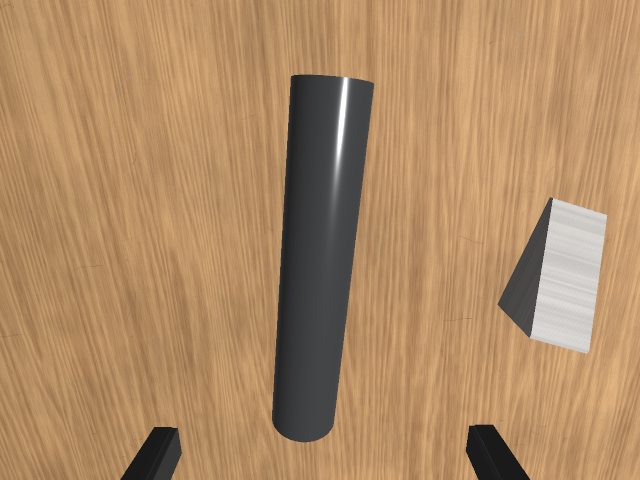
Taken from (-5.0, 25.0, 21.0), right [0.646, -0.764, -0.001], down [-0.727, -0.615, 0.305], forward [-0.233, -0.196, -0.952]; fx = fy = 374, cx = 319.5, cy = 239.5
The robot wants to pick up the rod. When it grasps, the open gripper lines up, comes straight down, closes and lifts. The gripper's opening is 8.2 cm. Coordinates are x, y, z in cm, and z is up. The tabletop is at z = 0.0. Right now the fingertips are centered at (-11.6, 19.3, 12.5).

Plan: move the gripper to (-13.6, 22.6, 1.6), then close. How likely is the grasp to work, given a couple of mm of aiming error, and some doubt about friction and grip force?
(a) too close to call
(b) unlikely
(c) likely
b

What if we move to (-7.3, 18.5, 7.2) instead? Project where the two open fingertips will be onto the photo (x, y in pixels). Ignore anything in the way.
(303, 278) and (509, 276)

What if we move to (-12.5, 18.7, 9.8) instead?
(205, 401) and (429, 400)

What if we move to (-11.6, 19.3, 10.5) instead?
(201, 391) and (444, 389)

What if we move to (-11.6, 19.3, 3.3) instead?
(243, 296) and (400, 294)

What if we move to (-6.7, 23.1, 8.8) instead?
(205, 200) and (454, 197)

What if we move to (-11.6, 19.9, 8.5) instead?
(205, 347) and (417, 345)
